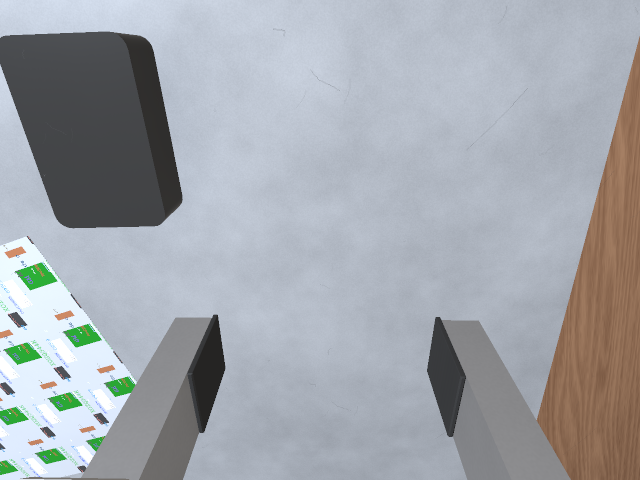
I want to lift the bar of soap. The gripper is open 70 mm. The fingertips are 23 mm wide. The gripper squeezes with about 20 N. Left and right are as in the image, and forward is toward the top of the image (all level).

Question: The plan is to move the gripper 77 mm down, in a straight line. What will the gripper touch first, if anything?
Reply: Nothing

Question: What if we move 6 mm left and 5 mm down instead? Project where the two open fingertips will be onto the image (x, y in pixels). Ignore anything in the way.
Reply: [209, 332] and [410, 334]

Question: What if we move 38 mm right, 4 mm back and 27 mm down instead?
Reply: [334, 306] and [509, 308]
